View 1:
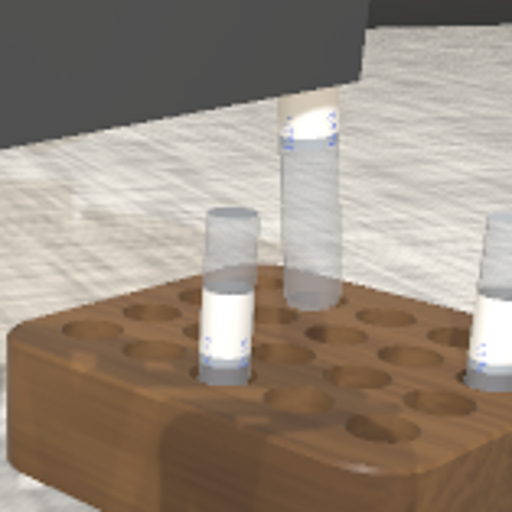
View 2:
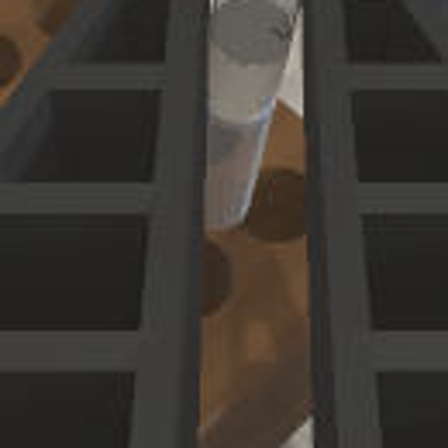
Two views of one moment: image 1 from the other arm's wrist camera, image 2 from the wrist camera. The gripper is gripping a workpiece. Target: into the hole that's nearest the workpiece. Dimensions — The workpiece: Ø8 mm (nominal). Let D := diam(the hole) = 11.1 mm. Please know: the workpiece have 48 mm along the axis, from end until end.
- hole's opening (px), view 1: [298, 399]
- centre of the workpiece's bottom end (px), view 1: [312, 300]
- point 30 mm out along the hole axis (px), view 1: [315, 205]
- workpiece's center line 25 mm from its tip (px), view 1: [309, 133]
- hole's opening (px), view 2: [189, 277]
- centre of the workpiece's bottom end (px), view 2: [214, 199]
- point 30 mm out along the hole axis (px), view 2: [180, 132]
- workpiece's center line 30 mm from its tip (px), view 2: [243, 62]
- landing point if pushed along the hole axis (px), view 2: [217, 276]
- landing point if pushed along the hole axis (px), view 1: [303, 407]

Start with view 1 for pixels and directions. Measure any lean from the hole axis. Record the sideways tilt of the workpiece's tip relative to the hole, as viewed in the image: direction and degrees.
Right, 6°

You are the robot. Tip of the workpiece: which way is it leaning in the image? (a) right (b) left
a

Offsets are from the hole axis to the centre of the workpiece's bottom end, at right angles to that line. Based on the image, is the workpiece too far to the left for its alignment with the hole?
No

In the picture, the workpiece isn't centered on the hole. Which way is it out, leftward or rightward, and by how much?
Rightward, 1 mm

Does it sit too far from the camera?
No.

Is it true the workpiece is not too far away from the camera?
Yes

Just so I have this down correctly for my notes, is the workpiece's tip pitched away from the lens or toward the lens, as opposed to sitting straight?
Away
